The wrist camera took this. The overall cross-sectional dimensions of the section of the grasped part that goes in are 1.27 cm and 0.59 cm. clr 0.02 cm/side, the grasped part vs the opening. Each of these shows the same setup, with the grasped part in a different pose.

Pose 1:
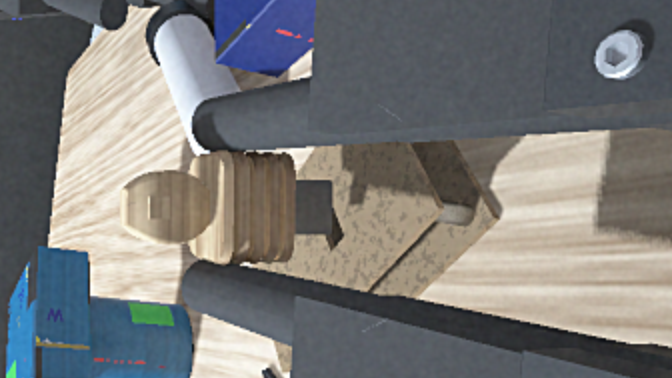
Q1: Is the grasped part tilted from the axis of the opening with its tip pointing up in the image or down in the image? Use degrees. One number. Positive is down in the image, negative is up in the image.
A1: -8.2

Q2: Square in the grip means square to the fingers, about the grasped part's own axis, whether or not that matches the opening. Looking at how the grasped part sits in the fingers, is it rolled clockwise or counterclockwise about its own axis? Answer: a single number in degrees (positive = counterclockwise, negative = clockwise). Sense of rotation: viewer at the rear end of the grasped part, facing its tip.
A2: 0.2

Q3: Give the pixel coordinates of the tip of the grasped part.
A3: (326, 207)

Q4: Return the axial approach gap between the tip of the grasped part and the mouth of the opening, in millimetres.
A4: 7.1 mm

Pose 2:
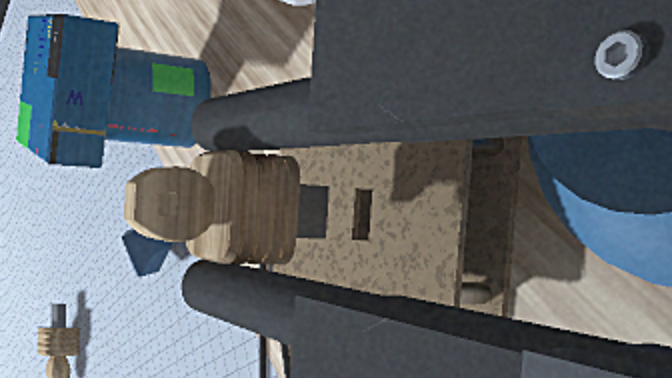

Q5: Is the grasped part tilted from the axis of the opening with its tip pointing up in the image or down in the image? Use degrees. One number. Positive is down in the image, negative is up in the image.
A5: 0.0

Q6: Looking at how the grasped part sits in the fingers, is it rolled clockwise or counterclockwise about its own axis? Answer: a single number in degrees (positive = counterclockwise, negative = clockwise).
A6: 0.0

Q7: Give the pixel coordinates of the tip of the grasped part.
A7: (320, 212)

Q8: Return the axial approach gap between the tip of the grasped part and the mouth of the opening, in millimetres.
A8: 12.9 mm

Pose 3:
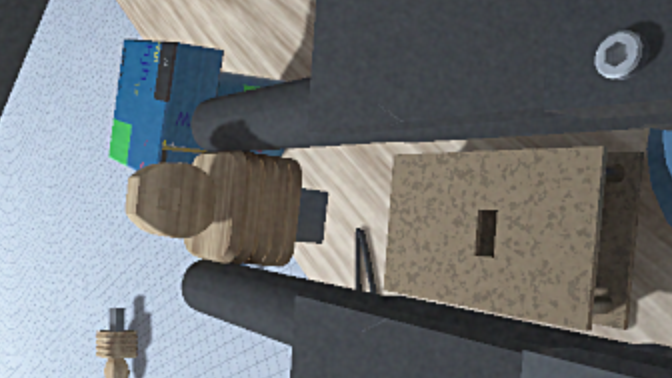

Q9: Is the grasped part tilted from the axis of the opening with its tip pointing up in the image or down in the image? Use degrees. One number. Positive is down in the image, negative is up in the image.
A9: 3.0

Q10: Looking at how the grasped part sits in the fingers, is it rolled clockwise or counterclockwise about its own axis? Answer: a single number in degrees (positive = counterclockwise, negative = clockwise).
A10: 0.0

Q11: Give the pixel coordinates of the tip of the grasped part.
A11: (318, 217)

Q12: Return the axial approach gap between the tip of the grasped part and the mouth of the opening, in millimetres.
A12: 58.1 mm
